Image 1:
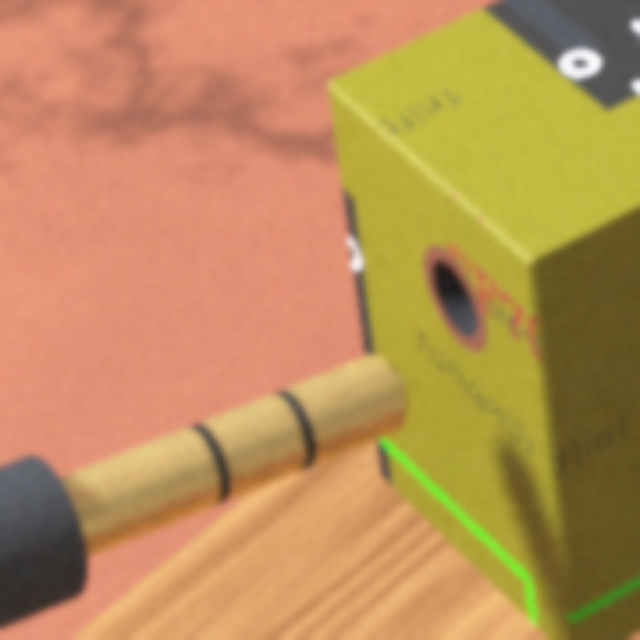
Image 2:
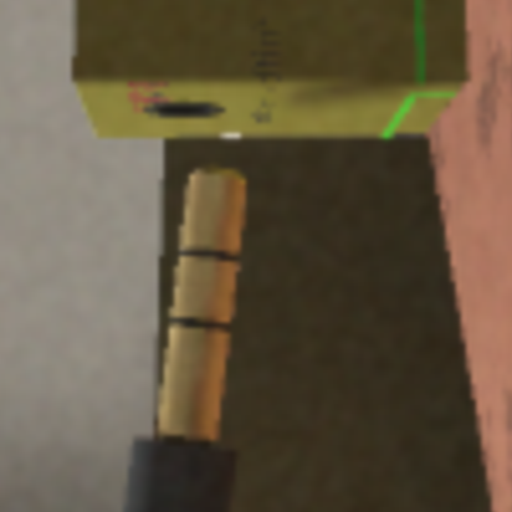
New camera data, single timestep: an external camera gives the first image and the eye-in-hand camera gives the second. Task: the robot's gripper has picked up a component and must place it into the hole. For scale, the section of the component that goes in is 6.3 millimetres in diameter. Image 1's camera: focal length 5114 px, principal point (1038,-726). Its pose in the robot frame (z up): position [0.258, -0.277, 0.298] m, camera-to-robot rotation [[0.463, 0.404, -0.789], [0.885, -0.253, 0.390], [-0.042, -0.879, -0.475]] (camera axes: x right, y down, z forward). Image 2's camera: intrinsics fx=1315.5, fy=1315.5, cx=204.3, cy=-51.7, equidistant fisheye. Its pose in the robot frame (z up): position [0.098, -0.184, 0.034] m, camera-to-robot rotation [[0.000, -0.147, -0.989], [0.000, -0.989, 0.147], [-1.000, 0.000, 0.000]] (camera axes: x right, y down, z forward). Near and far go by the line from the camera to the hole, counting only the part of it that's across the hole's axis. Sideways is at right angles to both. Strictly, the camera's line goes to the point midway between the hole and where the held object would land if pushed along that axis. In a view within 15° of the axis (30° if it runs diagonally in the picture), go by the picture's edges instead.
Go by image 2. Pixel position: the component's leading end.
(219,171)
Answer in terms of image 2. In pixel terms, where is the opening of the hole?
(184,109)
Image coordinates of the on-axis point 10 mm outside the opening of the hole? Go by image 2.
(184,198)
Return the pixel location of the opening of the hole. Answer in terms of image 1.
(455,298)
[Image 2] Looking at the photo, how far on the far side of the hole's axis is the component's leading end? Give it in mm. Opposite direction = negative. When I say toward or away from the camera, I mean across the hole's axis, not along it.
-1.9
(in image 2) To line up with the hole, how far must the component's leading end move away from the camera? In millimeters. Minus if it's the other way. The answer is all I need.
1.9
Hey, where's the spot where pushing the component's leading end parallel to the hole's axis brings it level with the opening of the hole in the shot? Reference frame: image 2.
(219,106)
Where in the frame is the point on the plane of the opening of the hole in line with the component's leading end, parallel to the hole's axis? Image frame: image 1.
(473,348)
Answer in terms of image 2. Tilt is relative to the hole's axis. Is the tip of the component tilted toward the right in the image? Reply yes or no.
yes
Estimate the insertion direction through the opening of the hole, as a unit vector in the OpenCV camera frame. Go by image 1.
[0.78, -0.32, 0.53]
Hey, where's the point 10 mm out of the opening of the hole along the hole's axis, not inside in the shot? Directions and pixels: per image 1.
(347,353)
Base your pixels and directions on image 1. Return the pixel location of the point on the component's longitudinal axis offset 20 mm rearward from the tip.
(169,479)
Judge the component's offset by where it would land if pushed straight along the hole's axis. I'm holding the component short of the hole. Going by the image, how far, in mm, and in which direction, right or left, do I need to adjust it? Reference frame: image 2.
3.9 mm, left
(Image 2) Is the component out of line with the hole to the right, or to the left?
right
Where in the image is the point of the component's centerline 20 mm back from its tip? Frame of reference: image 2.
(196,352)
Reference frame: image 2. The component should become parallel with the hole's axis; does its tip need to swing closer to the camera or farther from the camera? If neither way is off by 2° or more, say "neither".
neither
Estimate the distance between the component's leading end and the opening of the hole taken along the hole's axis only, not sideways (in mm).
7.3
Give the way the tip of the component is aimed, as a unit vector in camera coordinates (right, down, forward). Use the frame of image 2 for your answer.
[0.12, -0.94, 0.33]
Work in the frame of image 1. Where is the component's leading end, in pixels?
(394,389)
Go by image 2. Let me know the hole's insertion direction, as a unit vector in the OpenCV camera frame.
[0.00, -0.94, 0.33]
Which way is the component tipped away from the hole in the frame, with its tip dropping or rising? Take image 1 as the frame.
dropping
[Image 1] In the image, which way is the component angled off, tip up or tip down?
Tip down
